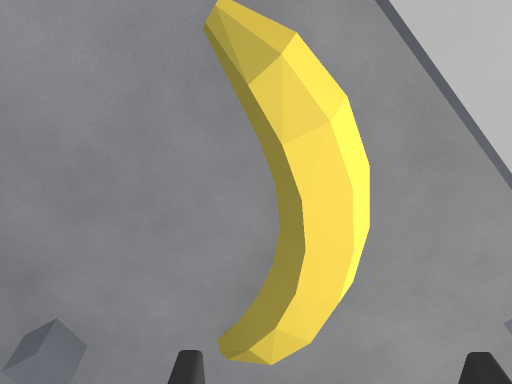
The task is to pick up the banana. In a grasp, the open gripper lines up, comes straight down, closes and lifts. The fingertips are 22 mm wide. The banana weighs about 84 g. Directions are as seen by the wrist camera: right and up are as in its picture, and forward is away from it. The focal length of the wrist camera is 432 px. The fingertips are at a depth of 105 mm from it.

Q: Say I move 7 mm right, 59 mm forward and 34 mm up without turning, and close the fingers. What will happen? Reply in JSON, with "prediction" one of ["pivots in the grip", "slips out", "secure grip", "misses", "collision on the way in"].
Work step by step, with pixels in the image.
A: Open fingertips: [242, 224] and [404, 224]
Their height above the table: 11 mm
Way in: clear.
The fingers overlap it by 18 mm from their tips.
Width at the pads: 33 mm
Once gripped, the pads press on it head-on.
Weight: about 84 g
Center of mass: [298, 225], 9 mm horizontally from the middle of where it's gripped
The pads can hold that.
Answer: {"prediction": "secure grip"}

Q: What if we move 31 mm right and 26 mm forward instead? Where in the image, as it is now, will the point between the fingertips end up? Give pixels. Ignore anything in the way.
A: [418, 344]

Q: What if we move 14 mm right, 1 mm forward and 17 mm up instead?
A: [388, 310]
